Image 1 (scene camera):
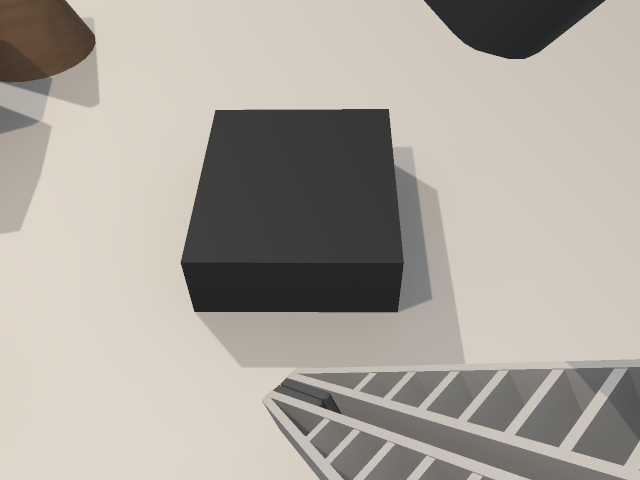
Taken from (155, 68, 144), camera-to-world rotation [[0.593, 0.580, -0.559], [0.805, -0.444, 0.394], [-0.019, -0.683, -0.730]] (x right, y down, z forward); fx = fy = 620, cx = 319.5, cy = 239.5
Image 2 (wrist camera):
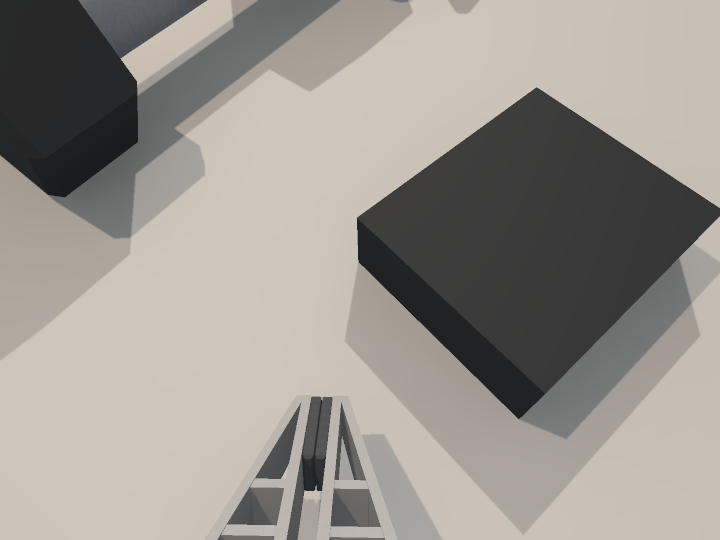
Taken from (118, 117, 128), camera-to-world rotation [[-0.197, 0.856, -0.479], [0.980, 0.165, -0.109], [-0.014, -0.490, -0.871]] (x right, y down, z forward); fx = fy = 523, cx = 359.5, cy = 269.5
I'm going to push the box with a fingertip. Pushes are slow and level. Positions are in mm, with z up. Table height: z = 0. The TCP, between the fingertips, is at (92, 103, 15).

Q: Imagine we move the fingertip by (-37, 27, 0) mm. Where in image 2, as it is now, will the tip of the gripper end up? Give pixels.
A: (467, 285)

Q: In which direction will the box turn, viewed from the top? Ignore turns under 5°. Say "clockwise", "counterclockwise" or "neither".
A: neither

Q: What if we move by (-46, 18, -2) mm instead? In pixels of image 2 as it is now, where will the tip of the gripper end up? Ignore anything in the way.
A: (434, 249)

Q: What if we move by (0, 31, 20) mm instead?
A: (485, 420)

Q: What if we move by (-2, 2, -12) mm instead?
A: (339, 419)

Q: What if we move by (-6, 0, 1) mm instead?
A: (328, 384)

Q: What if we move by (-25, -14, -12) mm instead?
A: (295, 319)

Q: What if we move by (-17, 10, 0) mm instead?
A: (381, 347)
